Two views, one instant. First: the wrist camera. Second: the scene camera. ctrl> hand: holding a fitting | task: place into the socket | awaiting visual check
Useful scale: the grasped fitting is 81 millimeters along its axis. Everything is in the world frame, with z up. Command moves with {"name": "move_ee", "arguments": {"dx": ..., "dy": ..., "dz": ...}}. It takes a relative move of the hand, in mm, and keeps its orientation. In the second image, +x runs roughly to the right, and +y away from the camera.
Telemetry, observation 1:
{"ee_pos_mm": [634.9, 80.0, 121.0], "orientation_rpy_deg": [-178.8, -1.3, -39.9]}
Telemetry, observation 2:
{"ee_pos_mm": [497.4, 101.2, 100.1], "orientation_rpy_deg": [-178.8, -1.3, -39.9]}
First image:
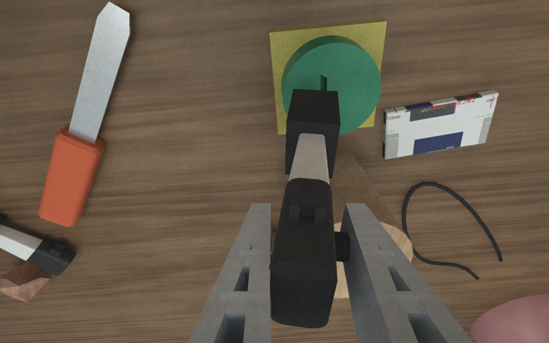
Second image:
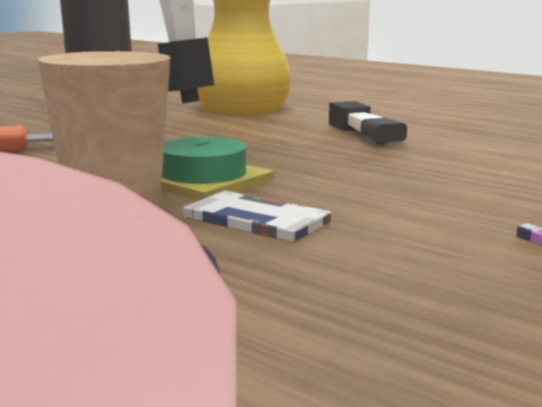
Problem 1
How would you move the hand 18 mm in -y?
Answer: {"name": "move_ee", "arguments": {"dx": 0.0, "dy": -18.0, "dz": 0.0}}
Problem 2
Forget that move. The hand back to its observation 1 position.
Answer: {"name": "move_ee", "arguments": {"dx": 137.5, "dy": -21.2, "dz": 20.9}}
